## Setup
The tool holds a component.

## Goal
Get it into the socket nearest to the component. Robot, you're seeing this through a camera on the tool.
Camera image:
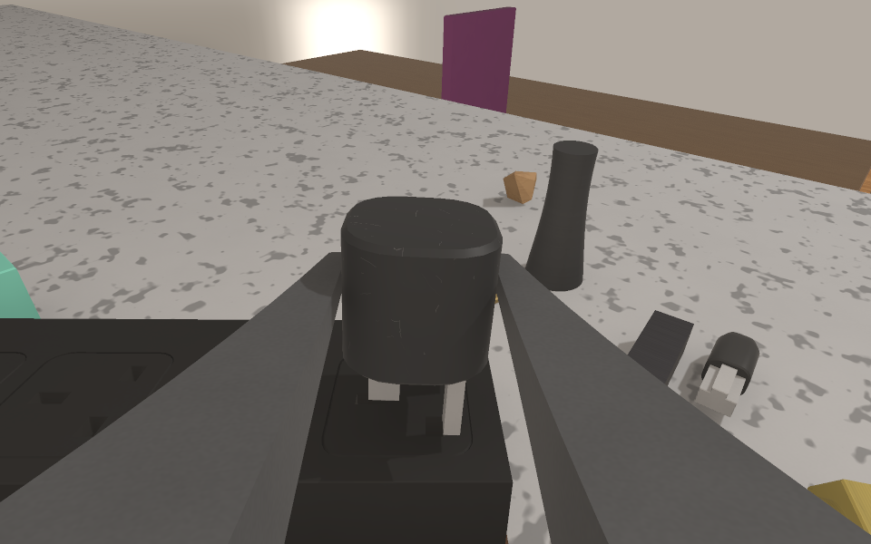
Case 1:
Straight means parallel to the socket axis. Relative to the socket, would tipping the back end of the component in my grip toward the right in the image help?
No
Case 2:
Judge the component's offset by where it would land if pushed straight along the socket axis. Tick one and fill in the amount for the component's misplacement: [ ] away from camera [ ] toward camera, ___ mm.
Toward camera, 5 mm
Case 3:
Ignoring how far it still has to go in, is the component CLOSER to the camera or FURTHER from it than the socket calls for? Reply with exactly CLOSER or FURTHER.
CLOSER
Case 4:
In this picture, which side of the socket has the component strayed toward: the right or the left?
It has strayed toward the right.
